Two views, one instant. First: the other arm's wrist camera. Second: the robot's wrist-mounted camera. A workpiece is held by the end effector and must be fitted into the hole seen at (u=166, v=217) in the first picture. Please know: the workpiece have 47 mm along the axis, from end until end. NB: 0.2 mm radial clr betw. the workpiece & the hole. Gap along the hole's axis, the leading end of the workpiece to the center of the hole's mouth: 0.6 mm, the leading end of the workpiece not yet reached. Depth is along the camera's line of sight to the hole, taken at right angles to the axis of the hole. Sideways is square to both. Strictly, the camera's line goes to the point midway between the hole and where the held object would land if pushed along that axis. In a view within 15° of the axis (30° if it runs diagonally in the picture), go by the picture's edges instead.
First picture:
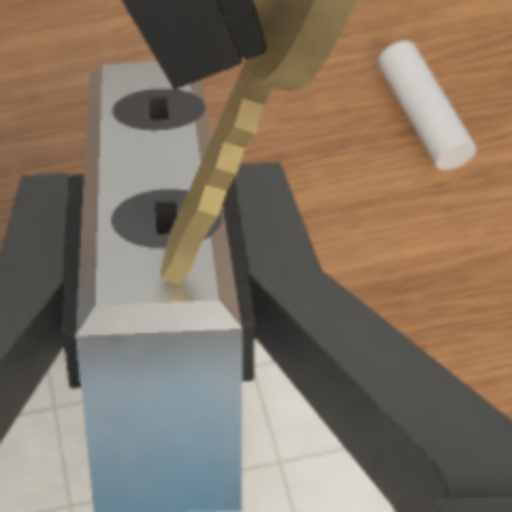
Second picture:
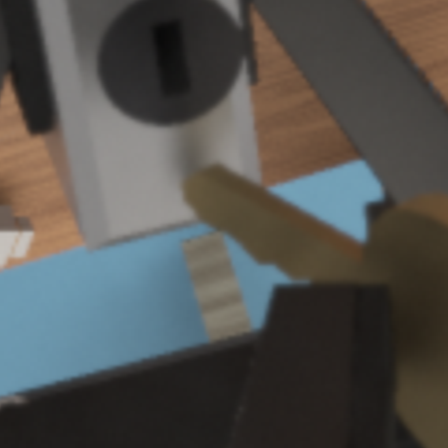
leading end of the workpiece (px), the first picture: (170, 277)
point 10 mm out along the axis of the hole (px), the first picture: (163, 138)
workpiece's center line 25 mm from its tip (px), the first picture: (266, 60)
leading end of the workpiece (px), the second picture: (191, 187)
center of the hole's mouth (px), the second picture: (171, 58)
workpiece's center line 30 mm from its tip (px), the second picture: (428, 323)
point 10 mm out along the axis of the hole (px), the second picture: (201, 113)
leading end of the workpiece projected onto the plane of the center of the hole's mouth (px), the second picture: (190, 184)
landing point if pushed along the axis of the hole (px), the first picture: (170, 281)

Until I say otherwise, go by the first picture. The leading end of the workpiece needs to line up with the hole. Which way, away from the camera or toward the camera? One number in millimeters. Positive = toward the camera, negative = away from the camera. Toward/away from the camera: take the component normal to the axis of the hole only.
-12.1

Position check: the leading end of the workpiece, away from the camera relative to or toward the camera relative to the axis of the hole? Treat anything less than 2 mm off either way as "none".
toward
